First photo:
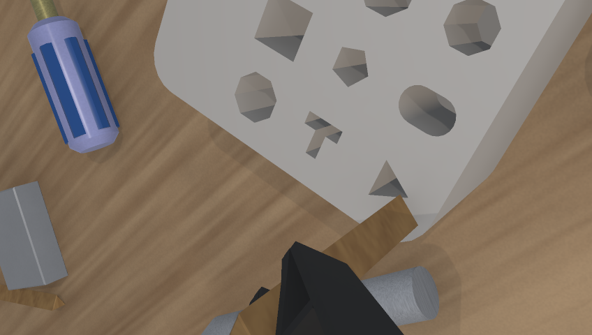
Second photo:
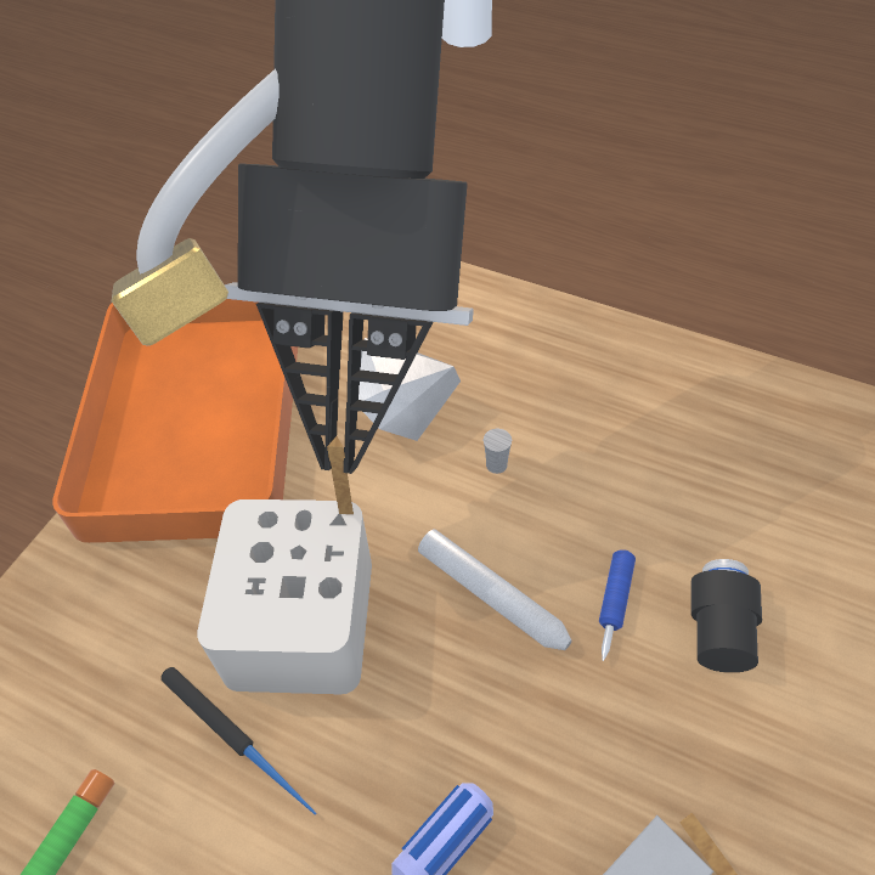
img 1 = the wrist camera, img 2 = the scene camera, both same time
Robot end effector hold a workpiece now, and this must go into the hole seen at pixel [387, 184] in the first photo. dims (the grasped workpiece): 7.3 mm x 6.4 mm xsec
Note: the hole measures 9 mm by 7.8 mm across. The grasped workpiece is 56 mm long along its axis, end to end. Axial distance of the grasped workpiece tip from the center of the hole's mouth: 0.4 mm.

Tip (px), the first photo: [401, 213]
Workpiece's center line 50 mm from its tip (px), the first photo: [266, 323]
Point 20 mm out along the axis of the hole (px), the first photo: [343, 210]
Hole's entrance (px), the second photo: [338, 521]
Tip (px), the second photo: [346, 511]
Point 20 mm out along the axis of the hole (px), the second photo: [333, 499]
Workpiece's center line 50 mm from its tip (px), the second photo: [337, 450]
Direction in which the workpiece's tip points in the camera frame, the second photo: [0.01, 0.61, 0.79]
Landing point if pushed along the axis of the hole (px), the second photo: [347, 511]
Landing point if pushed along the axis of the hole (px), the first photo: [402, 212]
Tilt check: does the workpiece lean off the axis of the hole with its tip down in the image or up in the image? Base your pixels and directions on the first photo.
Up
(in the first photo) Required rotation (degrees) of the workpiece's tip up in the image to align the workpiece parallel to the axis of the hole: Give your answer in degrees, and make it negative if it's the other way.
-1.7
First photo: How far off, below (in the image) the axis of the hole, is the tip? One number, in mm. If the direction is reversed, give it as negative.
6
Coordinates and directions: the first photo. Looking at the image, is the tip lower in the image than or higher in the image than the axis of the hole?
Lower
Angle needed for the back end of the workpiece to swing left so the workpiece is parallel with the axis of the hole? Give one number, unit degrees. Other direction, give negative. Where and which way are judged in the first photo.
0.2
